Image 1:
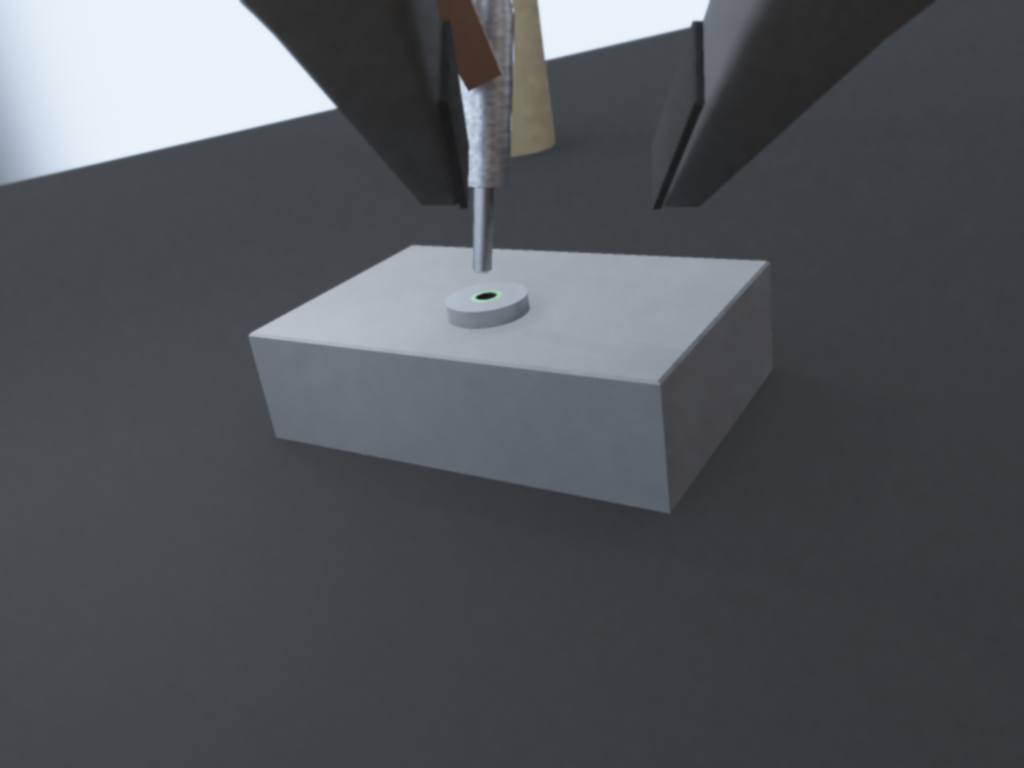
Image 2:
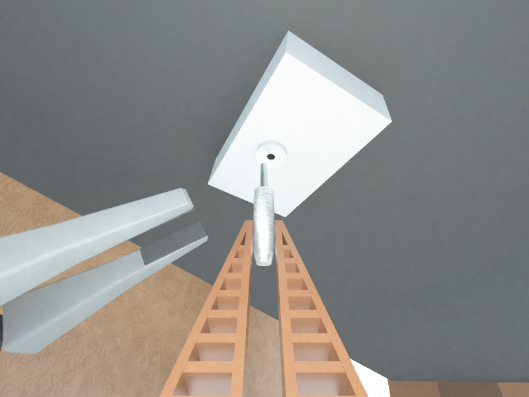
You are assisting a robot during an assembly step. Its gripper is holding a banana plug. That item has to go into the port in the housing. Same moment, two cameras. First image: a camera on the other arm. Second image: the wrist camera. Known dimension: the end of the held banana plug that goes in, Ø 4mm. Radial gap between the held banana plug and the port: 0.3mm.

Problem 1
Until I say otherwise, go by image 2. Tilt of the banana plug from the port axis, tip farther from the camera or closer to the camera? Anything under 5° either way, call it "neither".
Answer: closer
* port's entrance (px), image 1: (486, 296)
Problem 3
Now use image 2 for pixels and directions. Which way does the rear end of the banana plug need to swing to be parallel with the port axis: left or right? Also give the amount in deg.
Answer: 6° left
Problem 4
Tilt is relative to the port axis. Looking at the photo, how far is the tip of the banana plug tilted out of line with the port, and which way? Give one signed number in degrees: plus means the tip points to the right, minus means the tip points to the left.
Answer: -6°
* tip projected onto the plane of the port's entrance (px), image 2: (265, 156)
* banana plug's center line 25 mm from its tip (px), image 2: (263, 203)
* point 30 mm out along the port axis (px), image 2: (266, 196)
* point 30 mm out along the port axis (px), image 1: (464, 155)
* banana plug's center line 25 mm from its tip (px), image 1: (484, 147)
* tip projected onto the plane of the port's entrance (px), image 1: (486, 301)
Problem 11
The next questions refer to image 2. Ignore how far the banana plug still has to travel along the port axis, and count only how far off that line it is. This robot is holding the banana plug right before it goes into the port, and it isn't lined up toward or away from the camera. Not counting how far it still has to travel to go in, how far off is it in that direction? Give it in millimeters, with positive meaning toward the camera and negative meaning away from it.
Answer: -0.6 mm
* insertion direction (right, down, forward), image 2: [0.10, -0.76, 0.64]
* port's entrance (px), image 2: (271, 156)
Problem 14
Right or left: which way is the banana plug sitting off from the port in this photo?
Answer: left
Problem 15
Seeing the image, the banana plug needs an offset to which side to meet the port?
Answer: The right
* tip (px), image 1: (482, 272)
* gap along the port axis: 6.6 mm
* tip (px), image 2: (263, 164)
